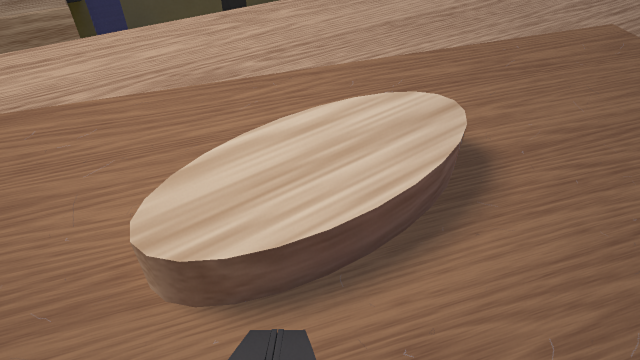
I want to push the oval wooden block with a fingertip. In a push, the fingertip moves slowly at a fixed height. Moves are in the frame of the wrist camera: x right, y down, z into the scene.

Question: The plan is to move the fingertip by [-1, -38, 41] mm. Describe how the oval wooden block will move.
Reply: It slides, and turns clockwise by about 10° (seen from above).
